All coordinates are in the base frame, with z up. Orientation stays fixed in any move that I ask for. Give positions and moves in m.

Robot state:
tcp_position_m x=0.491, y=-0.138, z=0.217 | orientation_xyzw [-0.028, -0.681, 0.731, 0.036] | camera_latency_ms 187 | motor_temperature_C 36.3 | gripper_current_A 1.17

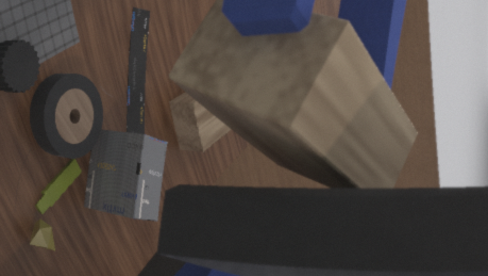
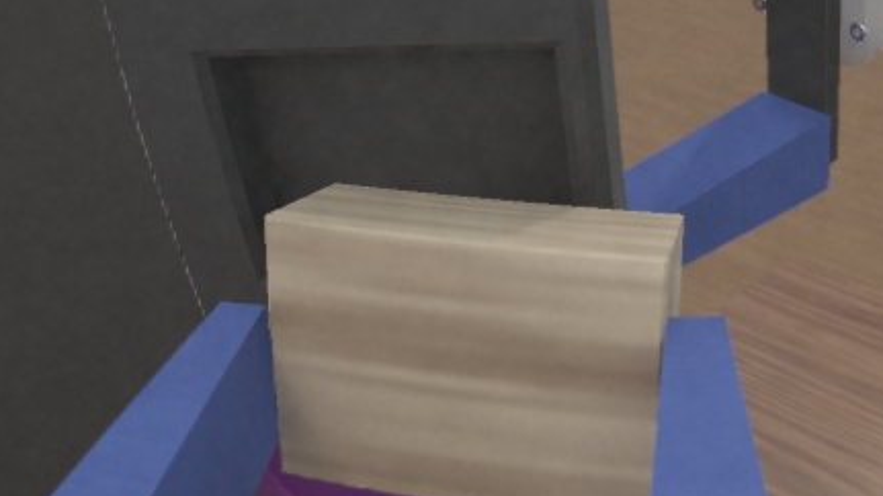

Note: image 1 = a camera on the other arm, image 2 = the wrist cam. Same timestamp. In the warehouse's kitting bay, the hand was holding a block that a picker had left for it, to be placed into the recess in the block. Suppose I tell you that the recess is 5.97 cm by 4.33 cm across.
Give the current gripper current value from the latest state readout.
1.17 A
